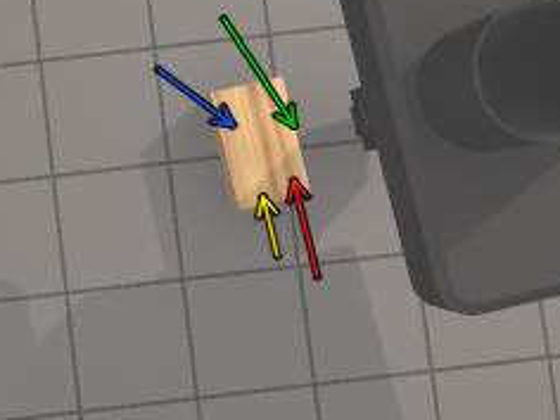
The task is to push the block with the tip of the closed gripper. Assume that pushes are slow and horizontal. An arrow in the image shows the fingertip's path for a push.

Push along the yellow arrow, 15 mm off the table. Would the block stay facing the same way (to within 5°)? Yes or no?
Yes
